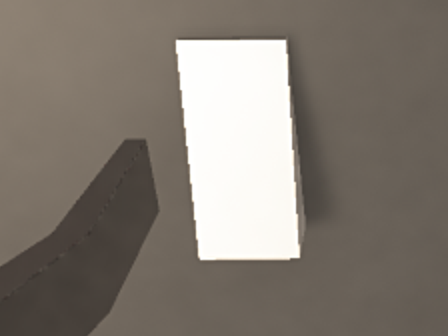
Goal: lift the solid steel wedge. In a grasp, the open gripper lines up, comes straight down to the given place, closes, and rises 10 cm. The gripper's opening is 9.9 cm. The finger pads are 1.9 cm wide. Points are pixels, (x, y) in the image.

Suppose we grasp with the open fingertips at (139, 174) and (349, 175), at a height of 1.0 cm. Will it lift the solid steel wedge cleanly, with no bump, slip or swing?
Yes
